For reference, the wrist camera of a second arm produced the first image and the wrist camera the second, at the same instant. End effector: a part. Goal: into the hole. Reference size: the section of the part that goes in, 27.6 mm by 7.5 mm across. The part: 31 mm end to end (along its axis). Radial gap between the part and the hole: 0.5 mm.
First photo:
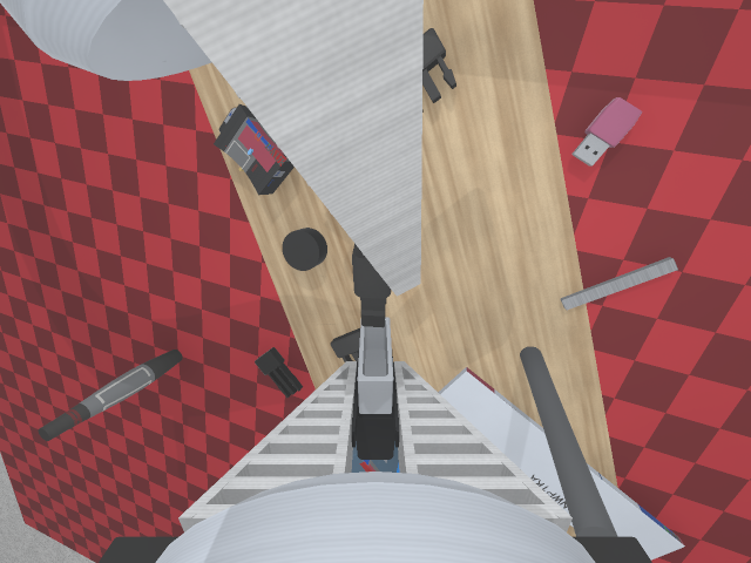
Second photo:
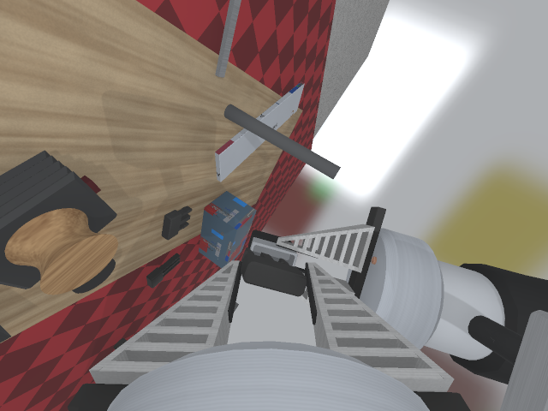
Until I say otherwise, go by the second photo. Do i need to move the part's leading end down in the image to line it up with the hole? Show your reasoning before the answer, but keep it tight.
Leading end at (263, 259), hole at (273, 256)
Gap along the axis ≈ 15.0 mm
Pushed straight in, it lands at (262, 252)
Its miss has a component of 3.4 px up in the image
Scale that way ≈ 1.49 px/mm
Offset = 3.4 / 1.49 = 2.3 mm
=> yes
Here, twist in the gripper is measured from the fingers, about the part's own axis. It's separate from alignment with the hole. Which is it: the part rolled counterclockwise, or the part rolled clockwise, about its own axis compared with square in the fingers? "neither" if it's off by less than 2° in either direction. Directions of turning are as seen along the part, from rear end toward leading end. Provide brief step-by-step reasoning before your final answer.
Across its leading end, its midline runs from (260, 265) to (265, 253)
Square in the fingers, that would run from (263, 265) to (263, 253)
So it's rolled about 20° clockwise
=> clockwise
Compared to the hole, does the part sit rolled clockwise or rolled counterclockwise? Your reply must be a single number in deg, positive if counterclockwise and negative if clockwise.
-5
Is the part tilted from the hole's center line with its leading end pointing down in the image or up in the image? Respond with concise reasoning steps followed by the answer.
Leading end at (263, 259)
30 mm back along its center line: (276, 279)
If it were straight, that would be at (264, 276)
The difference has a component of 3.5 px down in the image
At about 2.1 px/mm, that's 3.5 / 2.1 = 1.7 mm
Its rear end leans asin(1.7 / 30) = 3° that way, so its leading end points up in the image
=> up
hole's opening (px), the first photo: (375, 344)
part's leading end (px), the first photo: (376, 298)
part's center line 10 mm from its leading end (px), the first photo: (376, 278)
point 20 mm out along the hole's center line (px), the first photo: (375, 299)
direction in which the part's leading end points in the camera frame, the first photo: [0.00, 0.71, 0.70]
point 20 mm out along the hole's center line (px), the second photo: (275, 265)
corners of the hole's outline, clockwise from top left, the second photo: (254, 244), (295, 255), (291, 267), (250, 256)
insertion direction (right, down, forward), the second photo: [-0.07, -0.04, 1.00]
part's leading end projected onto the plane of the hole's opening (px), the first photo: (376, 330)
